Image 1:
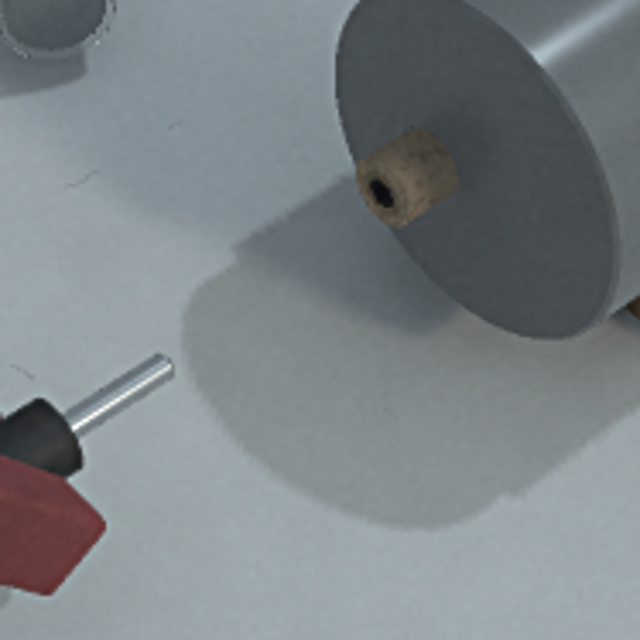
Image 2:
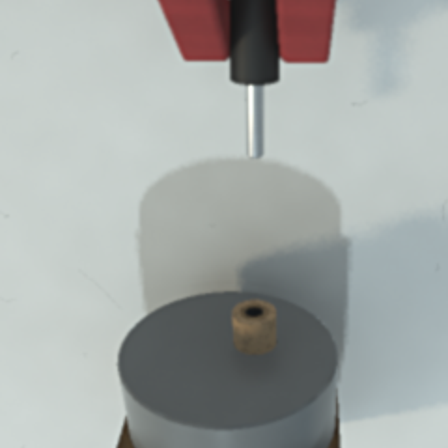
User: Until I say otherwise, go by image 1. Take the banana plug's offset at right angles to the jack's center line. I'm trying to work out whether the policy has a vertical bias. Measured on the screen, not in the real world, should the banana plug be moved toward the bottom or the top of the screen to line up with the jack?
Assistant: Top
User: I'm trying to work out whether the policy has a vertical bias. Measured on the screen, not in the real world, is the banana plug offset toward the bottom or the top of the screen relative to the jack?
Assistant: Bottom
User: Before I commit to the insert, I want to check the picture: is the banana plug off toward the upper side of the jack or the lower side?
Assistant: It's off toward the lower side in the picture.
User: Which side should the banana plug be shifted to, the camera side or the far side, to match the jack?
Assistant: The camera side, 6.8 mm.
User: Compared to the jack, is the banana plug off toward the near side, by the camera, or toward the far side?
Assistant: Toward the far side, 6.8 mm.
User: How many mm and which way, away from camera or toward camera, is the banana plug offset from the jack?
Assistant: 6.8 mm away from the camera.
